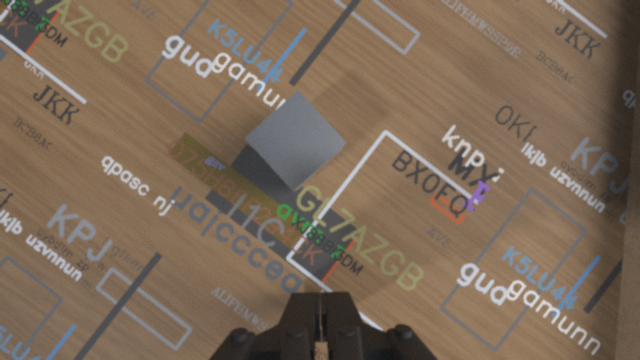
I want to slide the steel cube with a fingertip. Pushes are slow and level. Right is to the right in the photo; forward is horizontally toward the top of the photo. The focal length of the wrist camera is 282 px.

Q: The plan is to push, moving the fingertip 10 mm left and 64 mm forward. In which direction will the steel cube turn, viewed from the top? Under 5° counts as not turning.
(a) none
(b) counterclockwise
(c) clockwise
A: c
